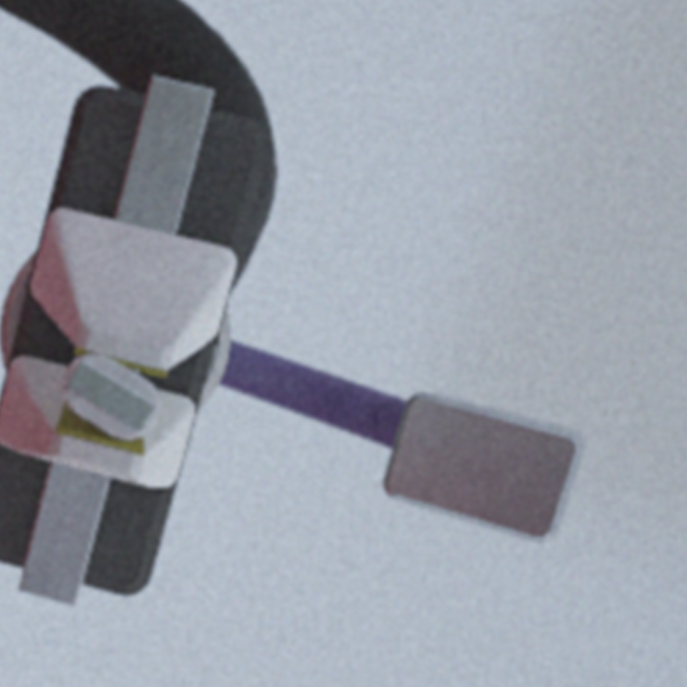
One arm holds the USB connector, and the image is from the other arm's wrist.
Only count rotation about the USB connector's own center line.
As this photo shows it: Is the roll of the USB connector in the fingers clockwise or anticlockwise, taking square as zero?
Clockwise
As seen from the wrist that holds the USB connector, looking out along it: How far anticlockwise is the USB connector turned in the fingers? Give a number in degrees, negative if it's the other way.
17.1
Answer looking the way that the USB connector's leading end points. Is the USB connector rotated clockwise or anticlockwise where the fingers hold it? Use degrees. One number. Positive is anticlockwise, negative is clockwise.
17.1
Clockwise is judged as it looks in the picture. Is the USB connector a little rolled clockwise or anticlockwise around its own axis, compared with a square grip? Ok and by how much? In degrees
Clockwise, 17.1°
